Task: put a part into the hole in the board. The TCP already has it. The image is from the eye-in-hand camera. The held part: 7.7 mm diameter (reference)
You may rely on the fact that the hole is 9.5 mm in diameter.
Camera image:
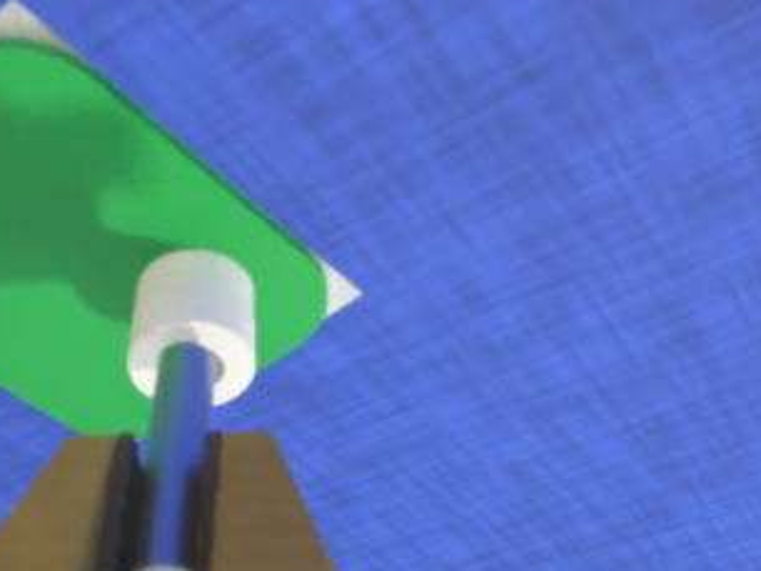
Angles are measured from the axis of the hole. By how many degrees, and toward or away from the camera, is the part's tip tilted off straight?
1.6 degrees, away from the camera.
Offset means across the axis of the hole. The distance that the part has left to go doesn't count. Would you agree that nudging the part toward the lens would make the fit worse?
Yes
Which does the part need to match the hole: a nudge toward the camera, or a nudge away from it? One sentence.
It needs a nudge away from the camera.
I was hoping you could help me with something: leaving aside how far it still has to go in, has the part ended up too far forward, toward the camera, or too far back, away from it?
forward
